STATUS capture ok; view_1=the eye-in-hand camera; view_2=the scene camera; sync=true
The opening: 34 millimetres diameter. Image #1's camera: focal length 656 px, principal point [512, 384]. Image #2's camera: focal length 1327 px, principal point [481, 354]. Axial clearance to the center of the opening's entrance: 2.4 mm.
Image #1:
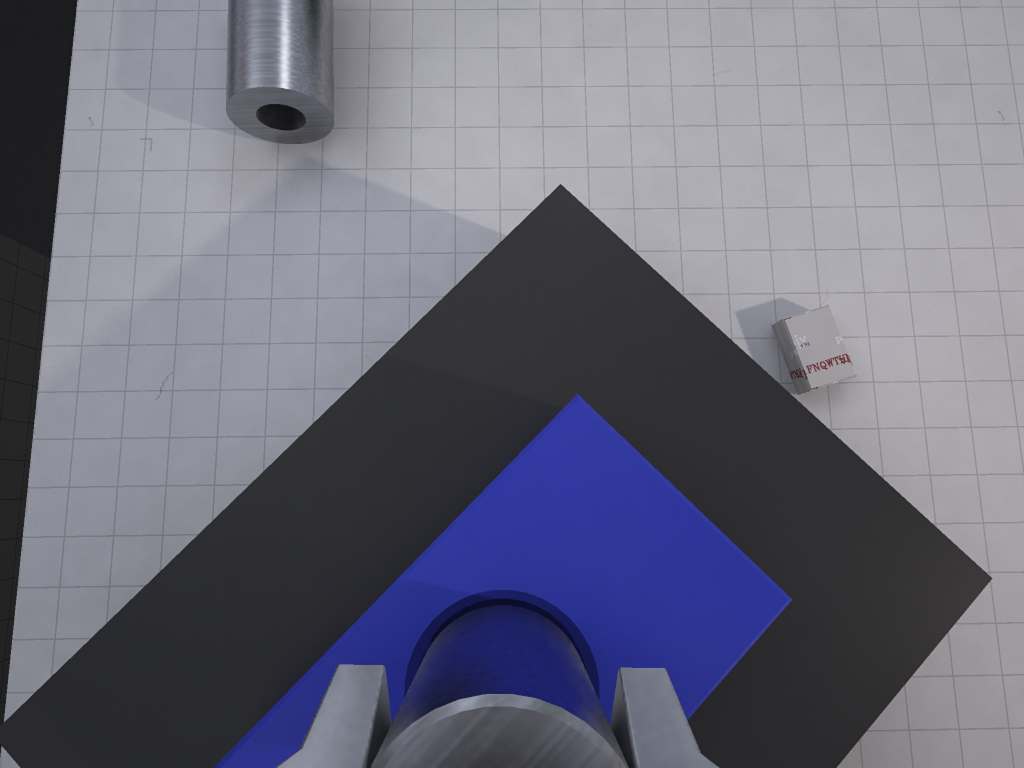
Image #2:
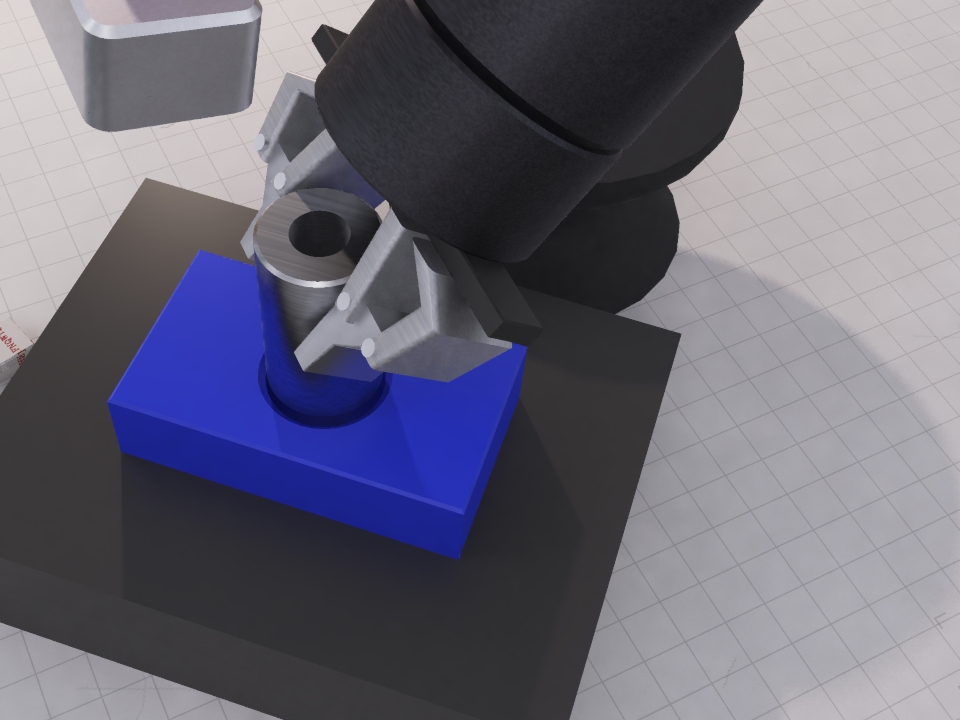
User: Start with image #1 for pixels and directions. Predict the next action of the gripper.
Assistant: It's lined up and straight, so push it straight in.
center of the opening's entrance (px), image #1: [502, 691]
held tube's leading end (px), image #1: [502, 694]
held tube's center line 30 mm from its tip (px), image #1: [500, 758]
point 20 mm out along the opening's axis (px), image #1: [501, 728]
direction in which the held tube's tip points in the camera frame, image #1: [-0.01, 0.16, 0.99]
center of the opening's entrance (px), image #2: [325, 372]
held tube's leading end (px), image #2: [325, 368]
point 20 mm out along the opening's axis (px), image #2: [323, 330]
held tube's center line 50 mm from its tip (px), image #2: [320, 252]
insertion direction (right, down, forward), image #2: [-0.07, 0.59, 0.80]
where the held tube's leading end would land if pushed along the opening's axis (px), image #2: [325, 372]
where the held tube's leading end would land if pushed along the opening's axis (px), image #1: [502, 690]
